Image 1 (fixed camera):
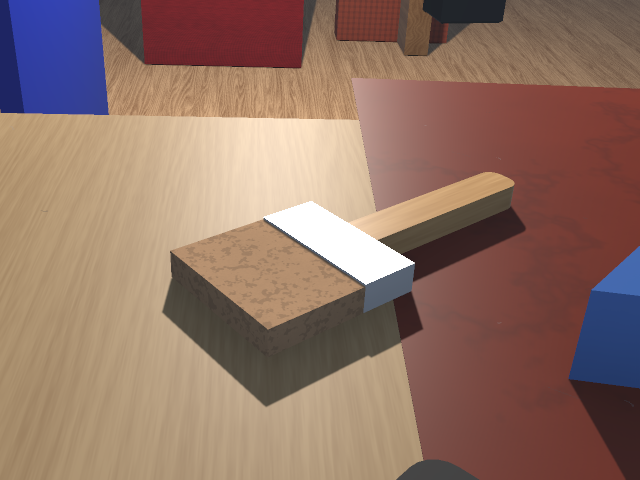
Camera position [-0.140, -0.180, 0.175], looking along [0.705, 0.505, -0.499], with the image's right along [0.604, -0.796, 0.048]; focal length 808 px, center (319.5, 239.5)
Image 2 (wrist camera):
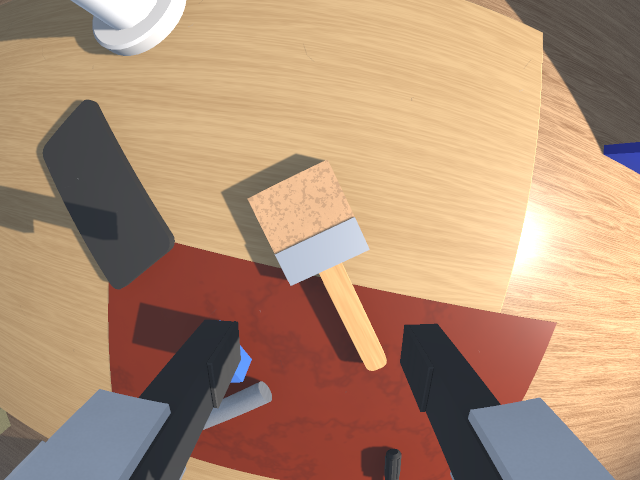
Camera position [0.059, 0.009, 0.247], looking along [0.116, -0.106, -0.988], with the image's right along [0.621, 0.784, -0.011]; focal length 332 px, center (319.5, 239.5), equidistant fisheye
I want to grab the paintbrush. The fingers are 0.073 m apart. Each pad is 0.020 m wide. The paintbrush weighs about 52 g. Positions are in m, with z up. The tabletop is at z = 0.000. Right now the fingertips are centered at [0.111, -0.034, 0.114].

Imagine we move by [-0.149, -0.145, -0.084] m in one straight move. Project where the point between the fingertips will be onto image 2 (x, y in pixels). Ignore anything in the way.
[73, 247]

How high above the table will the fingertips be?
0.030 m

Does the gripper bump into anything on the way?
No

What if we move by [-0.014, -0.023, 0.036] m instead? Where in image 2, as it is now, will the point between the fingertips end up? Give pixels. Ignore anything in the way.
[244, 394]

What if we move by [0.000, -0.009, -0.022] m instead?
[306, 335]

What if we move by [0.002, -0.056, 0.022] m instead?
[224, 432]

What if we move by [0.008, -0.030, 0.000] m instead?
[281, 388]
